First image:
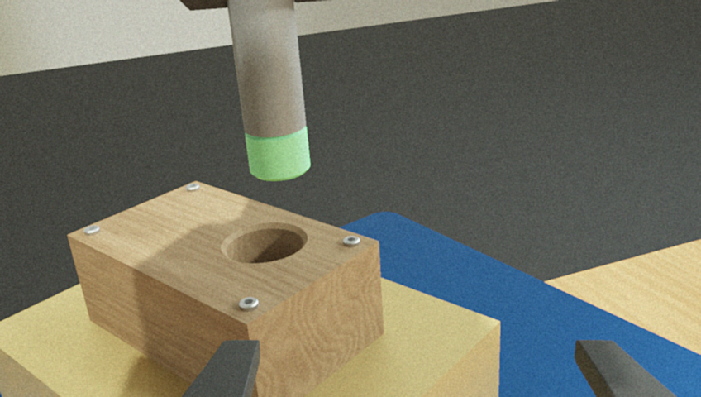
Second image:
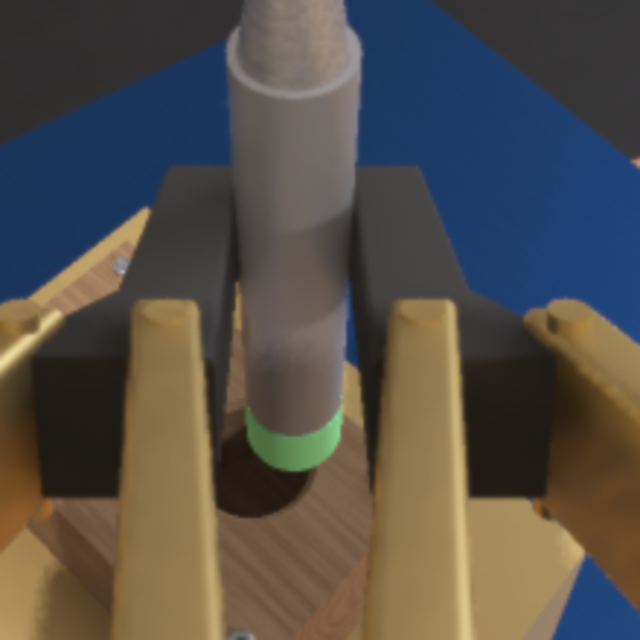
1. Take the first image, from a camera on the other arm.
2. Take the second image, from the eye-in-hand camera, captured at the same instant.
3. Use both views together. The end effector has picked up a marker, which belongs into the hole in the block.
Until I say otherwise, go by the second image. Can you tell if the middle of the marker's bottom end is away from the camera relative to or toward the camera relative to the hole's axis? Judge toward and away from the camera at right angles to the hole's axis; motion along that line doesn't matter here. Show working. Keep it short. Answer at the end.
The second image: leading end at x=293, y=429, hole at x=251, y=457
The first image: leading end at x=280, y=170, hole at x=264, y=241
Let g be the gap along the axis, d the offset away from the second image's camera, and s the offset to the right in the second image
s ≈ 7.7 mm
In the second image it looks 3.9 mm out along the axis: 0.47 g + 0.88 d - 0.03 s = 3.9
In the first image it looks 18.1 mm out along the axis: 0.89 g + 0.45 d - 0.05 s = 18.1
Solving: g = 25.2 mm, d = -8.8 mm
Final answer: Toward
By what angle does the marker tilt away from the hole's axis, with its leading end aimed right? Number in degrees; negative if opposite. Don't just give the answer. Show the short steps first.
Leading end at x=293, y=429
50 mm back along its center line: x=293, y=246
If it were straight, that would be at x=293, y=246
The difference has a component of 0.0 px left
At about 7.15 px/mm, that's 0.0 / 7.15 = 0.0 mm
Its back end leans asin(0.0 / 50) = 0° that way
Final answer: 0
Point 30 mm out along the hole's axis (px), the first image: x=251, y=144
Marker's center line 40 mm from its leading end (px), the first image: x=262, y=17
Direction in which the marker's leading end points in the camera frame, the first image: [0.07, 0.91, 0.41]
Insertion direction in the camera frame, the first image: [0.07, 0.91, 0.41]
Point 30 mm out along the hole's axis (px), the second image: x=247, y=370
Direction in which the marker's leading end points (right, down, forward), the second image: [0.00, 0.73, 0.68]
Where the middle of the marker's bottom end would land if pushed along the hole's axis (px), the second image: x=293, y=498
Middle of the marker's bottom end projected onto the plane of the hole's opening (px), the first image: x=290, y=253
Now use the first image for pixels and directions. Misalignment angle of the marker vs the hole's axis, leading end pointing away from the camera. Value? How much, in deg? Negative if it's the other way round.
0
